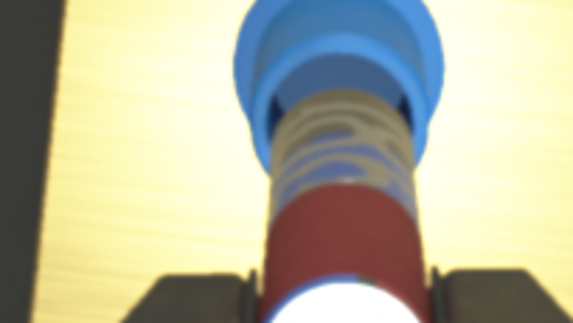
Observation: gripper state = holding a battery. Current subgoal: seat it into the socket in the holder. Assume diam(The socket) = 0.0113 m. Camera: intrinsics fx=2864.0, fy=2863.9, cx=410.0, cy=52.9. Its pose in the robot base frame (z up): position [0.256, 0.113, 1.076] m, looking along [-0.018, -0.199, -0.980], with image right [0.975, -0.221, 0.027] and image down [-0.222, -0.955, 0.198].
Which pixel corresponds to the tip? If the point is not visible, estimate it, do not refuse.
(342, 157)
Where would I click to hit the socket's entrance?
(339, 125)
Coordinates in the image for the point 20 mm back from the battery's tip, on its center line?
(343, 239)
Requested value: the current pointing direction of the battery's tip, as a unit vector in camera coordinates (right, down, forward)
[-0.03, -0.23, 0.97]
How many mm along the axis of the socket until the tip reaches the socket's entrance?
Can't tell exactly from nearly end-on: about 2 to 24 mm. A side view would settle it.
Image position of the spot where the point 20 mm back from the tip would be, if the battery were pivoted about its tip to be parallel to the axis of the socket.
(343, 228)
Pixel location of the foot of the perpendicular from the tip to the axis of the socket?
(340, 158)
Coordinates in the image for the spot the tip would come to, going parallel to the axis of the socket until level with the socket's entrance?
(341, 124)
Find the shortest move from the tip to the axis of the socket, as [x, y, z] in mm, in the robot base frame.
[-0.2, -0.1, 0.0]
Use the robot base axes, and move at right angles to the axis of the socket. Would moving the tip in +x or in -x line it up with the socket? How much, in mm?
0.2 mm -x
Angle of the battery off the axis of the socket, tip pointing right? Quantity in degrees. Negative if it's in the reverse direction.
0
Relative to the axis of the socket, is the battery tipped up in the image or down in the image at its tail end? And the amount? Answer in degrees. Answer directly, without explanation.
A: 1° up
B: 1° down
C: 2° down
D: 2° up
C
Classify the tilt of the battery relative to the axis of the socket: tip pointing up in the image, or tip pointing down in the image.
Up
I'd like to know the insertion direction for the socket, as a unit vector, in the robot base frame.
[0.00, 0.00, -1.00]
